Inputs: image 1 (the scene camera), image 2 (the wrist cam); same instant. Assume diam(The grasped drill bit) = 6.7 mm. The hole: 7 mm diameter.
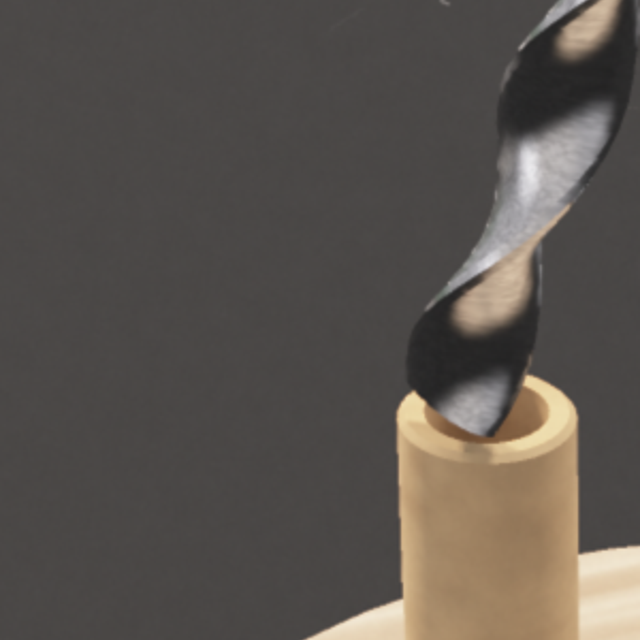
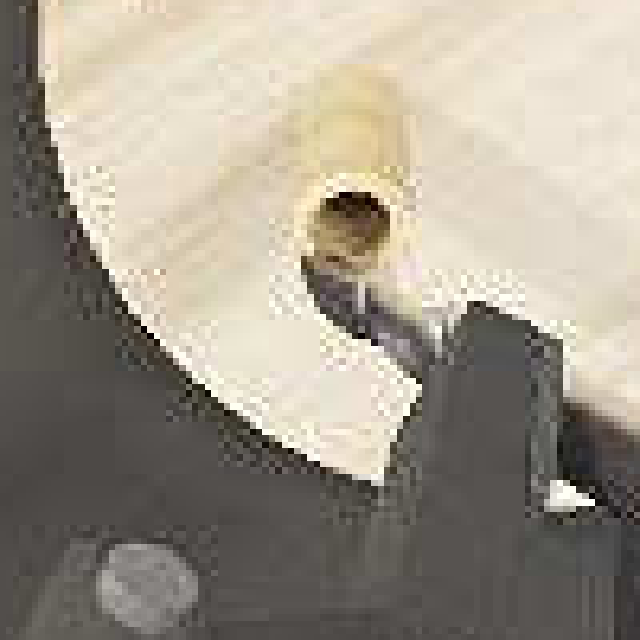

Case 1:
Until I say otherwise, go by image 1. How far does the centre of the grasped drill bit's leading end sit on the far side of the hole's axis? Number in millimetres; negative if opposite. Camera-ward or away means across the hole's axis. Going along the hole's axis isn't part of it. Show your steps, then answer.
Image 1: leading end at (450, 403), hole at (486, 411)
Image 2: leading end at (334, 275), hole at (351, 231)
Let g be the gap along the axis, d the offset away from image 1's camera, and s the offset to the right in image 1
s ≈ -2.0 mm
In image 1 it looks 0.4 mm out along the axis: 0.85 g + 0.52 d = 0.4
In image 2 it looks 3.6 mm out along the axis: 0.26 g - 0.94 d - 0.21 s = 3.6
Solving: g = 2.2 mm, d = -2.8 mm
=> -2.8
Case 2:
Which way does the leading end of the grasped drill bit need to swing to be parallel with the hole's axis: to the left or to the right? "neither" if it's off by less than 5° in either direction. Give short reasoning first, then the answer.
Leading end at (450, 403)
20 mm back along its center line: (563, 97)
If it were straight, that would be at (441, 84)
The difference has a component of 120.9 px to the right
At about 19.03 px/mm, that's 120.9 / 19.03 = 6.4 mm
Its rear end leans asin(6.4 / 20) = 19° that way, so its leading end points to the left
=> Right
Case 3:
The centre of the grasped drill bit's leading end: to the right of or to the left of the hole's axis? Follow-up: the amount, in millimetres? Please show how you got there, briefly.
Leading end at (450, 403), hole at (486, 411)
Gap along the axis ≈ 2.1 mm
Pushed straight in, it lands at (451, 436)
Its miss has a component of 35.8 px to the left
Scale that way ≈ 18.17 px/mm
Offset = 35.8 / 18.17 = 2.0 mm
=> 2.0 mm left
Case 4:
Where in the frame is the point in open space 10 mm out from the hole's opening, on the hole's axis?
(483, 256)
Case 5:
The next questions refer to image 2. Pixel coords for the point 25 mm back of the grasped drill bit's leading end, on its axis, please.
(437, 340)
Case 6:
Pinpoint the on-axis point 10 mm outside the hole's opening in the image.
(351, 265)
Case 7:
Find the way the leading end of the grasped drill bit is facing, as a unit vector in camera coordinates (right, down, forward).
[-0.46, -0.08, 0.89]
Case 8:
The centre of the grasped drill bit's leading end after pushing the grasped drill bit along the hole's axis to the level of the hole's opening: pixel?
(334, 268)
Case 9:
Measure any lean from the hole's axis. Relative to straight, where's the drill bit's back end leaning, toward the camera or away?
It's leaning toward the camera.
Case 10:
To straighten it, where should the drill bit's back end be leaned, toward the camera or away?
It should be leaned away from the camera.
